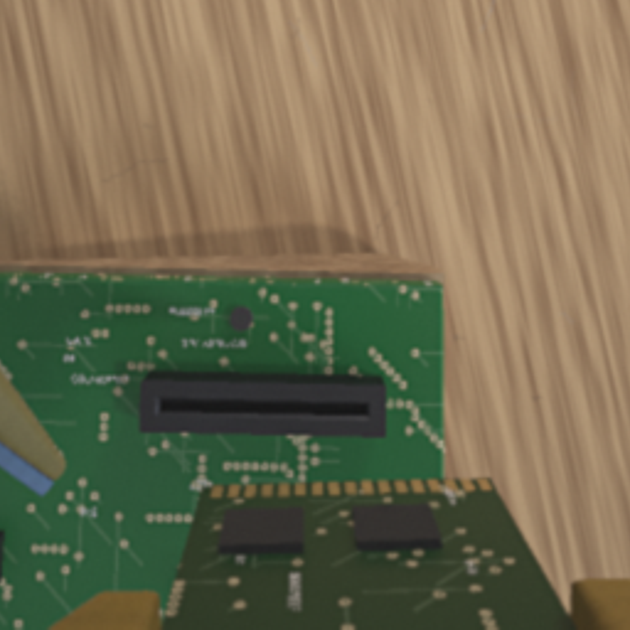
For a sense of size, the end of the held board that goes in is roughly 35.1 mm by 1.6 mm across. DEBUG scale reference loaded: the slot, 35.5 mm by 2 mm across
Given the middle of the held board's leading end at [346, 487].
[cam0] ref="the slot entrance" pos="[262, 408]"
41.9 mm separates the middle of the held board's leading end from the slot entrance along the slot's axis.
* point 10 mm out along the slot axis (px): [259, 426]
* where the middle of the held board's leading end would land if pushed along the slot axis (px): [334, 395]
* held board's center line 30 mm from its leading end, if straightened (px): [362, 616]
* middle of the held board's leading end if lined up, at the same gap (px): [246, 507]
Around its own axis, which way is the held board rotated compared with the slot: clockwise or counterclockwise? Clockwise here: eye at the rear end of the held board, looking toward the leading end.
counterclockwise
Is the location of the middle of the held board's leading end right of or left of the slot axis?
right
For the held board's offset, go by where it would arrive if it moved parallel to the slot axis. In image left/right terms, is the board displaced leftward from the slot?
No
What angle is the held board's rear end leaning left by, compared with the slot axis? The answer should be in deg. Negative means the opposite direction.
-0.3
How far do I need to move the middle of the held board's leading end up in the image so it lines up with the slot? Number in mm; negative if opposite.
-2.2
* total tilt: 0.7°
